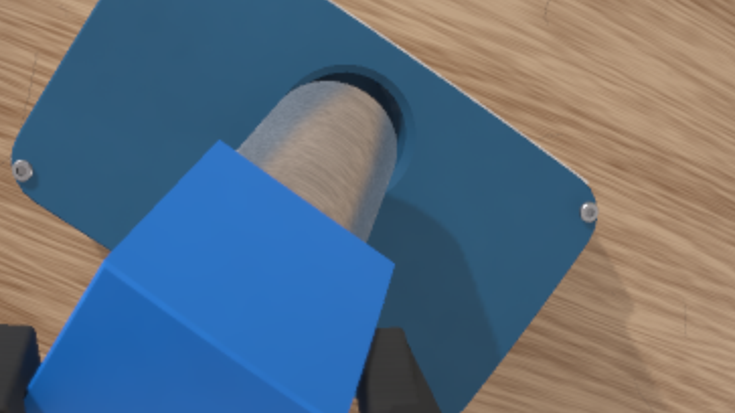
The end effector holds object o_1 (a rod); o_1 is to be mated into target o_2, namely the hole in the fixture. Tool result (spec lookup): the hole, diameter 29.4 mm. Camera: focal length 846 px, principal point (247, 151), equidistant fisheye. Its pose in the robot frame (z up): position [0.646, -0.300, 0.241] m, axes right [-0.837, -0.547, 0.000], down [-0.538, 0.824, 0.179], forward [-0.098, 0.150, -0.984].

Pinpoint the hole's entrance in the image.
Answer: (344, 136)

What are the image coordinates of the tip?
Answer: (330, 146)

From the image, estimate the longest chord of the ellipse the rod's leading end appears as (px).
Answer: 134 px

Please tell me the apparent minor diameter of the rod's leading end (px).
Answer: 123 px

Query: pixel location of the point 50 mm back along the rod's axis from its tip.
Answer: (267, 251)

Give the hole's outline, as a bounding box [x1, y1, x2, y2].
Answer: [281, 73, 407, 198]

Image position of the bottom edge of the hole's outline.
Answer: (343, 198)

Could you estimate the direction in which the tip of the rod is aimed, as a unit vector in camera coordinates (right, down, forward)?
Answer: [0.29, -0.35, 0.89]

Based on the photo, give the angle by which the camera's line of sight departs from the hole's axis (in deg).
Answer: 11 degrees

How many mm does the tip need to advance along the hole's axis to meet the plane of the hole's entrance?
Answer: Hard to tell when looking along the axis: roughly 1 to 21 mm. A look from the side would settle it.

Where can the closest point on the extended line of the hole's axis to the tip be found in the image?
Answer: (351, 146)

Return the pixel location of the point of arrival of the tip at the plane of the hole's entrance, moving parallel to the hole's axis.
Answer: (325, 136)

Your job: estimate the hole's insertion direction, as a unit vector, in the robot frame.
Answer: [0.00, 0.00, -1.00]

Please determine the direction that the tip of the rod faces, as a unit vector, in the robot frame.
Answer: [-0.15, -0.31, -0.94]

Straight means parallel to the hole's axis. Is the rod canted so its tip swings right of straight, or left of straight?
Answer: Right

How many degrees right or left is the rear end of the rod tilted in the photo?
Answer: 17° left.

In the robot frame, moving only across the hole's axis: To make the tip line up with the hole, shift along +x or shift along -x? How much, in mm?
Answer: -x, 3.8 mm

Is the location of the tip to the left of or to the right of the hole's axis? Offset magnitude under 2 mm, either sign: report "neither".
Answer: Left

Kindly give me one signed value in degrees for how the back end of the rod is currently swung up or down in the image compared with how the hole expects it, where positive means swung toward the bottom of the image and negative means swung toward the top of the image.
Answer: +10°

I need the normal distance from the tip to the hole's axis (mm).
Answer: 4.5 mm
